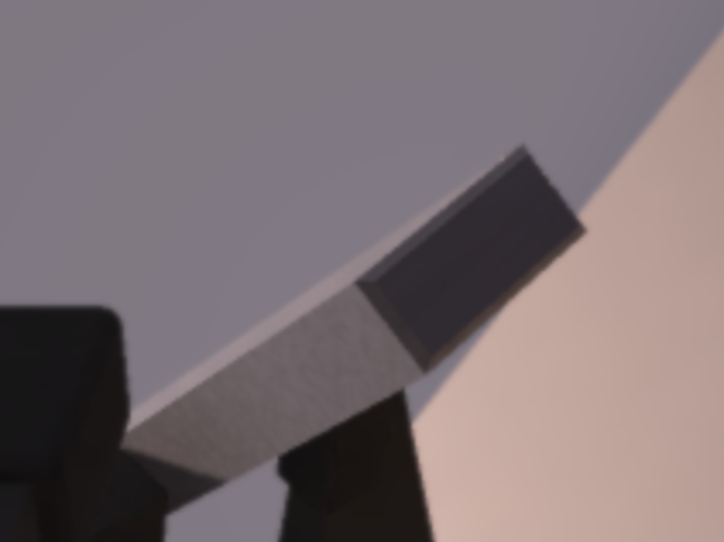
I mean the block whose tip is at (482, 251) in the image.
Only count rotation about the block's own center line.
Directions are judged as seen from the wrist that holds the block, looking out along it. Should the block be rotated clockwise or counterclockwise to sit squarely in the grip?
counterclockwise
